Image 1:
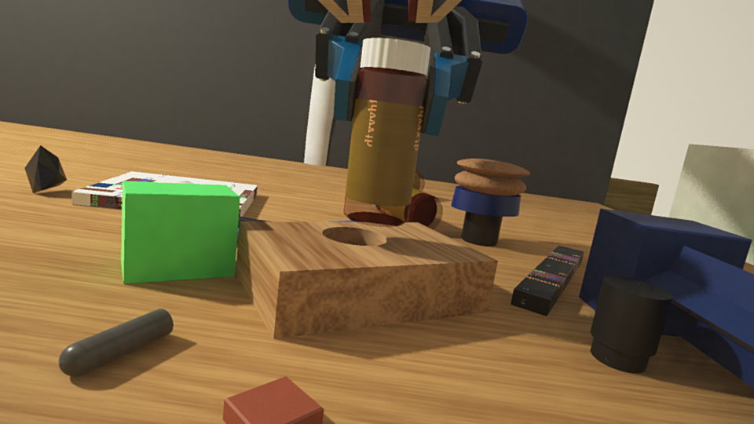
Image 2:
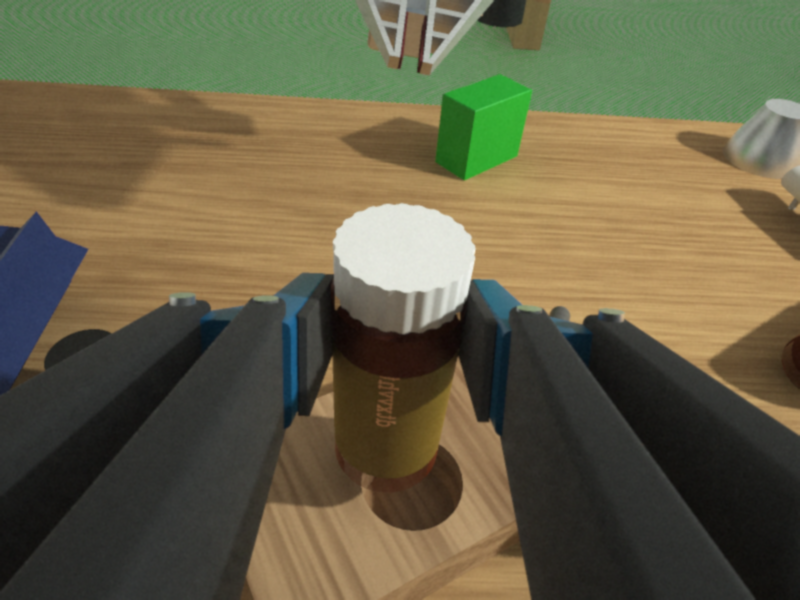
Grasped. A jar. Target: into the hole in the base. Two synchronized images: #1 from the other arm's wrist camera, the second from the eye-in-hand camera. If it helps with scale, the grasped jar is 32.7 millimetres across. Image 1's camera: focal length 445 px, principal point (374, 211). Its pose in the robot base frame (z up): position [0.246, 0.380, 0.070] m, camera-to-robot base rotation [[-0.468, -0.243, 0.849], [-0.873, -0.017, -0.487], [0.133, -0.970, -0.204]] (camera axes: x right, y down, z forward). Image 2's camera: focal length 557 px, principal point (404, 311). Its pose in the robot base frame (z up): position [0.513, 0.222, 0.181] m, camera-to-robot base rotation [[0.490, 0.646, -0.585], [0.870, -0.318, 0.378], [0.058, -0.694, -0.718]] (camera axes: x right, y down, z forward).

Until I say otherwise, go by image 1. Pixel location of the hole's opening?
(354, 235)
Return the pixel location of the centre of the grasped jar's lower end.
(375, 219)
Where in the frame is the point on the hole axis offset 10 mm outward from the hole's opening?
(357, 217)
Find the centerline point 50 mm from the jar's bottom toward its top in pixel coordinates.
(387, 117)
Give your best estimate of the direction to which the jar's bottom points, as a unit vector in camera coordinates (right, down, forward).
[-0.12, 0.97, 0.22]
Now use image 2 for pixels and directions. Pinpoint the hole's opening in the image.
(412, 480)
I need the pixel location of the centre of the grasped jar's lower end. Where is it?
(386, 448)
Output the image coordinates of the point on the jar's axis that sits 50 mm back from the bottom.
(395, 345)
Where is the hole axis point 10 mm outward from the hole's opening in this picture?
(414, 465)
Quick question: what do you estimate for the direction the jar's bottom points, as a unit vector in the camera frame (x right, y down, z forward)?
[-0.07, 0.71, 0.70]
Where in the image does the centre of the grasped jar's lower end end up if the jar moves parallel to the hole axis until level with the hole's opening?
(384, 465)
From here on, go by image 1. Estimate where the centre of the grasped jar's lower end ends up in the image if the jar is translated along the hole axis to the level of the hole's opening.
(372, 240)
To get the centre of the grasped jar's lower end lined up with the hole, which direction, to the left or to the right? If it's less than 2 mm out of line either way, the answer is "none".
Left
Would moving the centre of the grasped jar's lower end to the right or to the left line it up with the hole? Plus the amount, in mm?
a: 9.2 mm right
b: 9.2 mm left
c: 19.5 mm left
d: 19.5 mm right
b
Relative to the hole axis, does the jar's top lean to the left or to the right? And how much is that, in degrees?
Left, 1 degree
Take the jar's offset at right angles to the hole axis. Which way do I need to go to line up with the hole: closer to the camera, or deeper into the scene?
Deeper into the scene.
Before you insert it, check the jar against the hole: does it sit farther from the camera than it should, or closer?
Closer
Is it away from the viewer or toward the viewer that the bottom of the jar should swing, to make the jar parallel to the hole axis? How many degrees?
Toward, 1 degree
